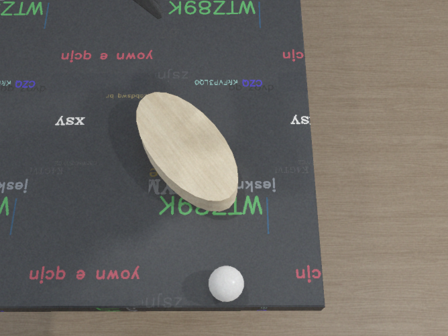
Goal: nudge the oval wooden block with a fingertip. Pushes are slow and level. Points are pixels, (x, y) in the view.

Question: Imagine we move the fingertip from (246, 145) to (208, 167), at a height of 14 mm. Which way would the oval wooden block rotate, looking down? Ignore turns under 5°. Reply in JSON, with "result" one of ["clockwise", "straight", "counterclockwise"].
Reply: {"result": "clockwise"}
